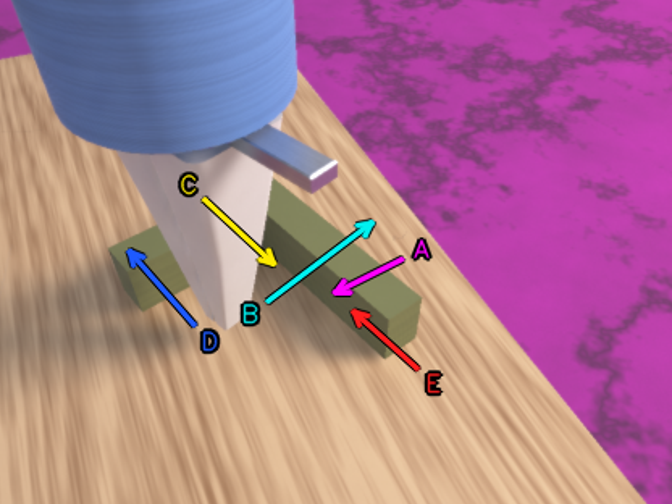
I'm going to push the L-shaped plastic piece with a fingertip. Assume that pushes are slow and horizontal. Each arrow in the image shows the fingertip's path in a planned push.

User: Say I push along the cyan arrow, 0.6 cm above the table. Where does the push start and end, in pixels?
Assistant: From [268, 301] to [371, 222]

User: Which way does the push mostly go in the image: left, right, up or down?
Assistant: right

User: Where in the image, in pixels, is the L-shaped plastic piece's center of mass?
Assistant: [271, 254]

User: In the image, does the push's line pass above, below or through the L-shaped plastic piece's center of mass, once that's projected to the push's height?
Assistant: Below it

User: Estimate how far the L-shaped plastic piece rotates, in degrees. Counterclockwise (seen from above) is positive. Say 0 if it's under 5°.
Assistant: 20
